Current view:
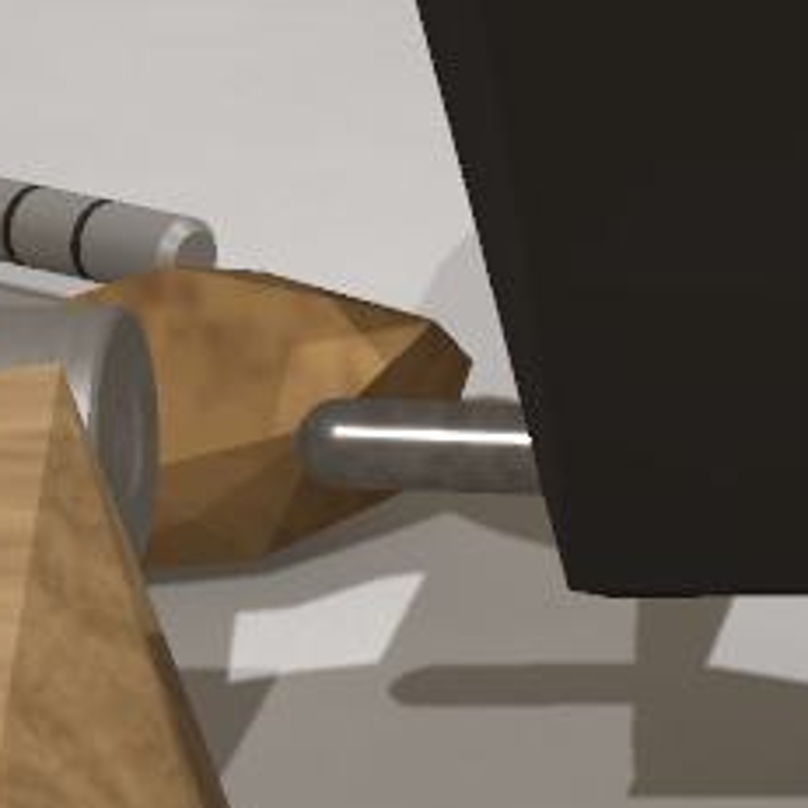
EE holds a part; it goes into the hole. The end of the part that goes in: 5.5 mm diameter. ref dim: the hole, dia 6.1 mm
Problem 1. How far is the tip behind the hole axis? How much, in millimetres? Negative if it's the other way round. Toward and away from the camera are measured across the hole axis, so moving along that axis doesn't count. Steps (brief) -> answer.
Tip at (296, 440), hole at (128, 441)
Gap along the axis ≈ 7.5 mm
Pushed straight in, it lands at (174, 442)
Its miss has a component of 46.7 px away from the viewer
Scale that way ≈ 3.99 px/mm
Offset = 46.7 / 3.99 = 11.7 mm
=> 11.7
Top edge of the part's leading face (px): (297, 420)
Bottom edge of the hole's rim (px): (128, 493)
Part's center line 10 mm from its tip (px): (462, 447)
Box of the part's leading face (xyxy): [293, 420, 298, 461]
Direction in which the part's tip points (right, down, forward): [-1.00, -0.04, -0.03]
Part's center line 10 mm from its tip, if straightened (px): (459, 439)
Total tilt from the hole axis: 7°
